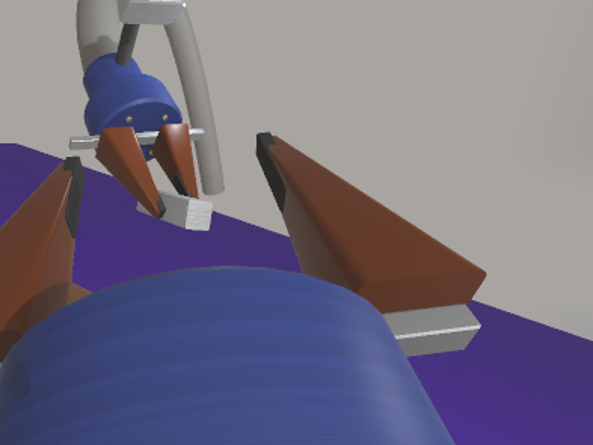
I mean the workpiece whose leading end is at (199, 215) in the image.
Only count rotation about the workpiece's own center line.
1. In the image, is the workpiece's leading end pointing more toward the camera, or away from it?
toward
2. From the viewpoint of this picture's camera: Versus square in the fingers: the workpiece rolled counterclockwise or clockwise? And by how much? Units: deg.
clockwise, 14°
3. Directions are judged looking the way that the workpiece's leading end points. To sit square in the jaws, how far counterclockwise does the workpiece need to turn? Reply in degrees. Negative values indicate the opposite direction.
-14
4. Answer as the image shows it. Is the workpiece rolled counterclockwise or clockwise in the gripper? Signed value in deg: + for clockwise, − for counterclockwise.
+14
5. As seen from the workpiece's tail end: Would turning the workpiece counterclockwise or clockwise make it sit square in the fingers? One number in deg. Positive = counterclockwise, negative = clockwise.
-14
